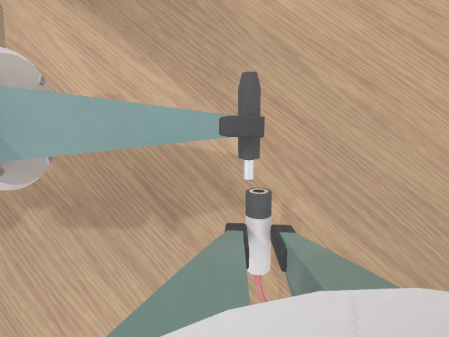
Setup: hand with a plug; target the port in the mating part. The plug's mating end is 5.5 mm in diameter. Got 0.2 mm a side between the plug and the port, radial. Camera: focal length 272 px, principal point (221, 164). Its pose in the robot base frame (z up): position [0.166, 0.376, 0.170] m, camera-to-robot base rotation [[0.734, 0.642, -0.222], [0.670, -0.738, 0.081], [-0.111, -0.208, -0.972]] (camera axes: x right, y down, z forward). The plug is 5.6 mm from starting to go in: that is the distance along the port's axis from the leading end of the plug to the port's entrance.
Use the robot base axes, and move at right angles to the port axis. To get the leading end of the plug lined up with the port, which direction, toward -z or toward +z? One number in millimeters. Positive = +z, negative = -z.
-0.4
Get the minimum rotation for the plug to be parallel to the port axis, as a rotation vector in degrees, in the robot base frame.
[0, 0, 0]
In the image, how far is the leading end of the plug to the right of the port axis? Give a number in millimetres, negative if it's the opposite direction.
-4.9
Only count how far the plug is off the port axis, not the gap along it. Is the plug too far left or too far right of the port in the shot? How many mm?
Left, 4.9 mm
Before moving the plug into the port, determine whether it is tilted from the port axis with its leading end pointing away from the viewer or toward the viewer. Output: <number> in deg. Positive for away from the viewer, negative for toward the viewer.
0
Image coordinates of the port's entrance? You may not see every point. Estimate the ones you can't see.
(258, 191)
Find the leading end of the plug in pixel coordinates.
(248, 179)
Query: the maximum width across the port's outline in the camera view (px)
12 px
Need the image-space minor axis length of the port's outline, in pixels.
3 px
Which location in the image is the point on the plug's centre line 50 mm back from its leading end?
(249, 72)
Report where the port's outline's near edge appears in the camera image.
(258, 192)
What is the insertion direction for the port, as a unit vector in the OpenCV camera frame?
[0.01, 0.98, 0.19]
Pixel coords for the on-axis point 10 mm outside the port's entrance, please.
(258, 171)
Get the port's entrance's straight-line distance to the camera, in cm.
13.6 cm
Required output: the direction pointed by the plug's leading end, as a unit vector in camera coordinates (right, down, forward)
[0.01, 0.98, 0.19]
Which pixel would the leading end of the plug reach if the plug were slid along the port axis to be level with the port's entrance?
(248, 191)
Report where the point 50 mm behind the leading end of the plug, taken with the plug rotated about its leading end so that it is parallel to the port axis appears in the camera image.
(249, 72)
